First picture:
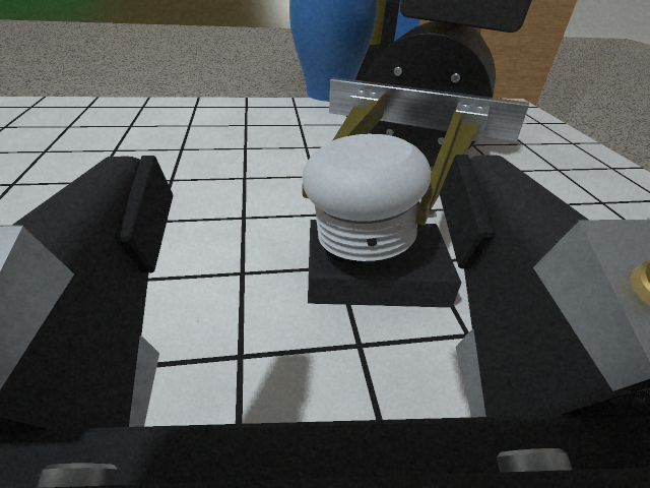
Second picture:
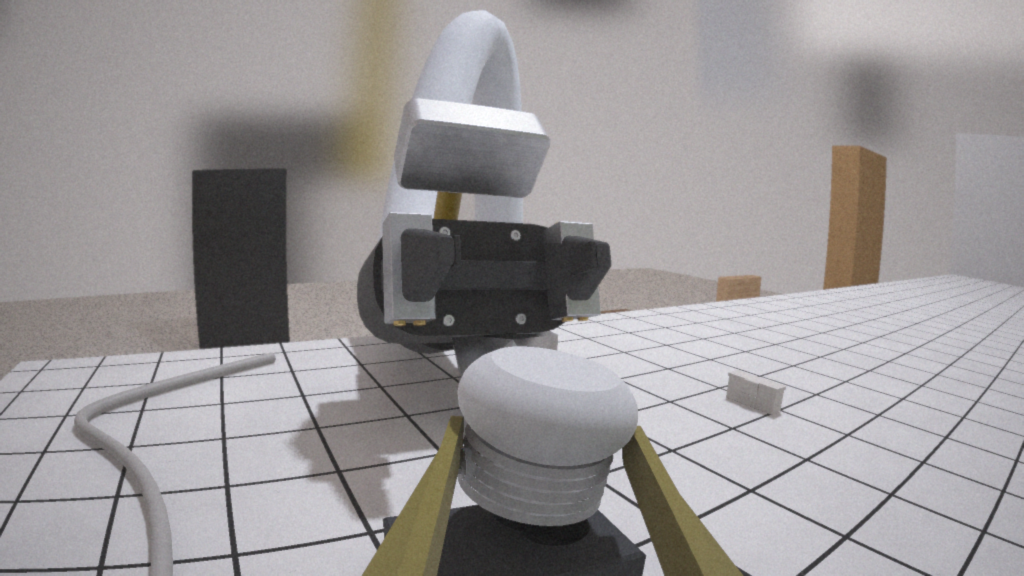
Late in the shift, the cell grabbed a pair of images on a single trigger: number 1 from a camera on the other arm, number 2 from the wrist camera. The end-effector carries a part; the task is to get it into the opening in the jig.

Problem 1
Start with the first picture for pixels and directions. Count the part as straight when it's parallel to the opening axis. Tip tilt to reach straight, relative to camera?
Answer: 2° away from the camera.
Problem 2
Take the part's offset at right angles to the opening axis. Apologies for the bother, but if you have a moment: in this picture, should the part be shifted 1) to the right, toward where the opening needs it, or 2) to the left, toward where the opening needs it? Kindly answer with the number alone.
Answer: 2
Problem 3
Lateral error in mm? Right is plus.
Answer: 8.0 mm
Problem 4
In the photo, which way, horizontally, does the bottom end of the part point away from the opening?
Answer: Right
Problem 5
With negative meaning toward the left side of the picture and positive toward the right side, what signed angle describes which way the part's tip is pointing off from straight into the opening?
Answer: +8°
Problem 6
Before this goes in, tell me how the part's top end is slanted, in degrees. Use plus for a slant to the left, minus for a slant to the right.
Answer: +8°
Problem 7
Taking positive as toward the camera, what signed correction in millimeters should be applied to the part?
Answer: -3.1 mm
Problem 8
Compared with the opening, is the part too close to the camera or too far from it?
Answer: Too close
